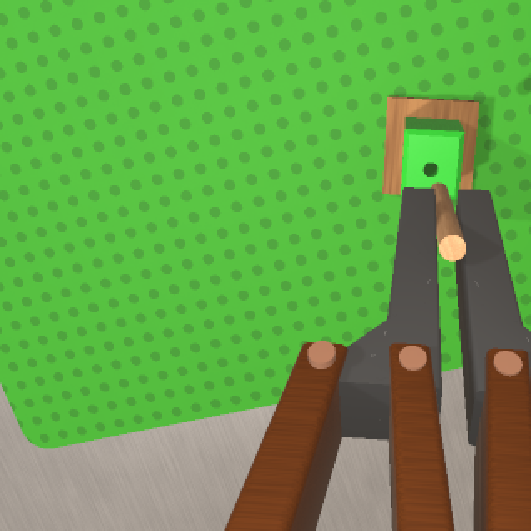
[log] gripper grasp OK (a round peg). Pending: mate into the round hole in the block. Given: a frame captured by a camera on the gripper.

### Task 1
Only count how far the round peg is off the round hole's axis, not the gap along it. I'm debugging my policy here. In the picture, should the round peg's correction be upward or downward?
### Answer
Downward

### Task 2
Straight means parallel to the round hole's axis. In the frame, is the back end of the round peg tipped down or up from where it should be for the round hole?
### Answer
up

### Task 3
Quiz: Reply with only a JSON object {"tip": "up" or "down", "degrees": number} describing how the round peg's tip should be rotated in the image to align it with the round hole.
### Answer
{"tip": "up", "degrees": 6}

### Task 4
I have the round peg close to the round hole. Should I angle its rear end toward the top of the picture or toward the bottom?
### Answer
Bottom
